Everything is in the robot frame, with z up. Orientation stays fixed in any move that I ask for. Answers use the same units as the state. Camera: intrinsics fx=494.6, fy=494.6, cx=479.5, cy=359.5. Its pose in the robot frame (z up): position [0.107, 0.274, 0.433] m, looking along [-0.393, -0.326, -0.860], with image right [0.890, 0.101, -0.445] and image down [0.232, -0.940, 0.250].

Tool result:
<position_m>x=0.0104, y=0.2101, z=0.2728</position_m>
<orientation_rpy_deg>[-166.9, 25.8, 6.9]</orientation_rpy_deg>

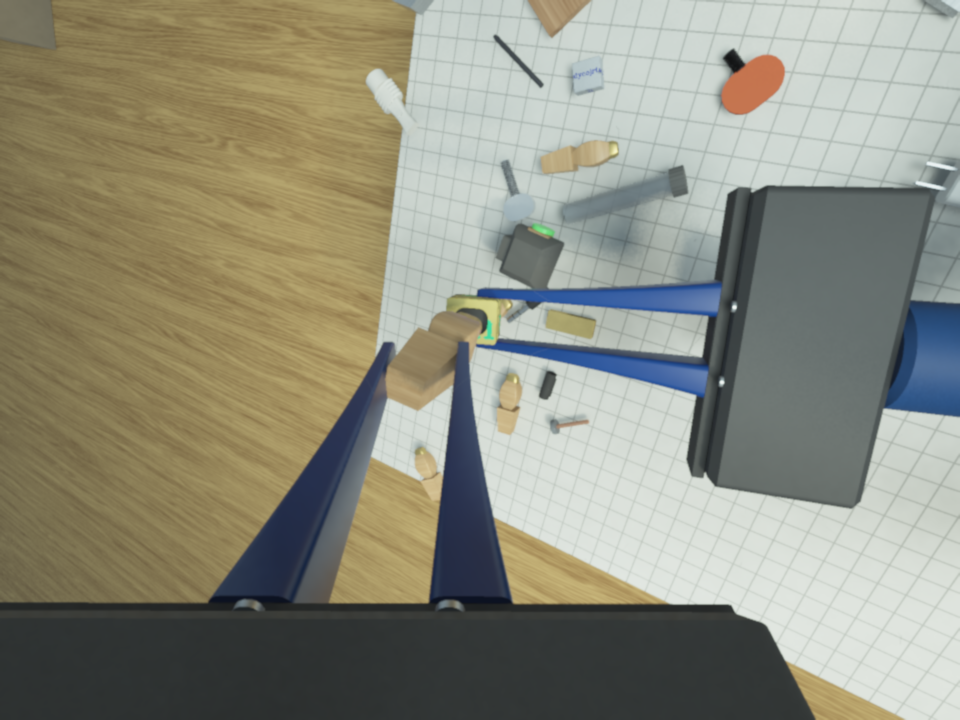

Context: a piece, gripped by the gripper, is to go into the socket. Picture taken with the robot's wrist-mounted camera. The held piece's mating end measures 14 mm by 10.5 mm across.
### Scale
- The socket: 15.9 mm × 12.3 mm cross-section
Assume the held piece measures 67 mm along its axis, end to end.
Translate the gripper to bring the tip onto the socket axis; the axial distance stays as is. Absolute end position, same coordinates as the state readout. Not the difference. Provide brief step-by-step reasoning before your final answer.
Now at x=0.0104, y=0.2101, z=0.2728
Move by x=-0.0018, y=-0.0022, z=0.0008
x: 0.0104 - 0.0018 = 0.0086
y: 0.2101 - 0.0022 = 0.2079
z: 0.2728 + 0.0008 = 0.2736
=> x=0.0086, y=0.2079, z=0.2736
